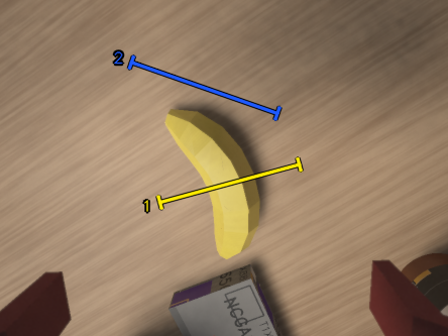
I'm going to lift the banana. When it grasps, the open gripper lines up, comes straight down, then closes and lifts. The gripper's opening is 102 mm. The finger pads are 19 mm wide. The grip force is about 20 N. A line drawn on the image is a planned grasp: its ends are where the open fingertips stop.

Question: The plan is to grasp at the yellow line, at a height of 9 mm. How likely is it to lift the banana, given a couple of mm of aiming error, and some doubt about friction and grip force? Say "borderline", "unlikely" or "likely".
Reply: likely
